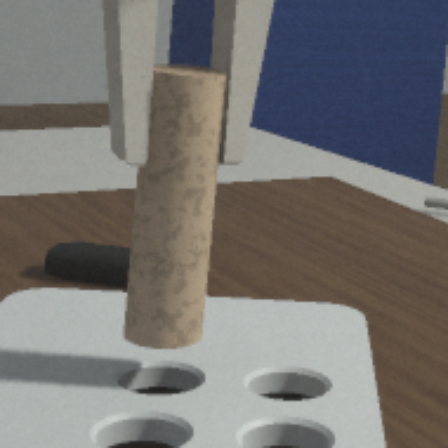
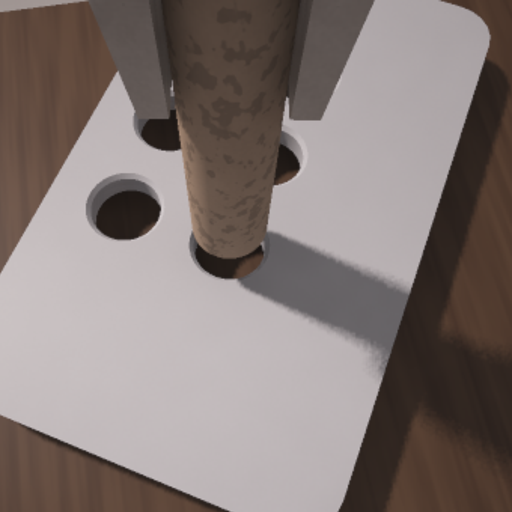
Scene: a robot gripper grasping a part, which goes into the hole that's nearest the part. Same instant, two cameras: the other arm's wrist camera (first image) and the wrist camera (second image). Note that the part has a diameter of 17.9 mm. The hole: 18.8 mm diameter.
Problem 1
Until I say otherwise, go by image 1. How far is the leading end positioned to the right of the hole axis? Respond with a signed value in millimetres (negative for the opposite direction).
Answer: -0.1

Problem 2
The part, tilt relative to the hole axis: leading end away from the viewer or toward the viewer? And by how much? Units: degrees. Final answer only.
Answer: 0 degrees

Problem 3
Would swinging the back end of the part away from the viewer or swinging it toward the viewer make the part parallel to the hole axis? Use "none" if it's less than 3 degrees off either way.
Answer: none

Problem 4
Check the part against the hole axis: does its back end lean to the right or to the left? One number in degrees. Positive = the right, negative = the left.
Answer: 0

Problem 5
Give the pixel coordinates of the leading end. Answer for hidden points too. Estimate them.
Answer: (163, 335)

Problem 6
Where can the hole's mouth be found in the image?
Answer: (160, 377)

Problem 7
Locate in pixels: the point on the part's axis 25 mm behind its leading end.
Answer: (172, 231)

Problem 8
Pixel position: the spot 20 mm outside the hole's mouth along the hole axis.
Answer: (166, 294)

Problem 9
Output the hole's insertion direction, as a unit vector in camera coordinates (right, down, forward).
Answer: [-0.10, 0.99, 0.09]

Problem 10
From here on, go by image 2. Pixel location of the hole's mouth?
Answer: (229, 244)

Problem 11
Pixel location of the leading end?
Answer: (229, 224)

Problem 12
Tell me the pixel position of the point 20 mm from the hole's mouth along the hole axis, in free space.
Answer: (230, 197)

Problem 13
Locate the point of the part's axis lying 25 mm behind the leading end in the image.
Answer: (230, 150)

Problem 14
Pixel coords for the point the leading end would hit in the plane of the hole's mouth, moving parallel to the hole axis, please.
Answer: (229, 245)

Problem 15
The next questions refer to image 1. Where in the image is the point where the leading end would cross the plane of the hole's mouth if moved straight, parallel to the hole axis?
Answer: (159, 376)
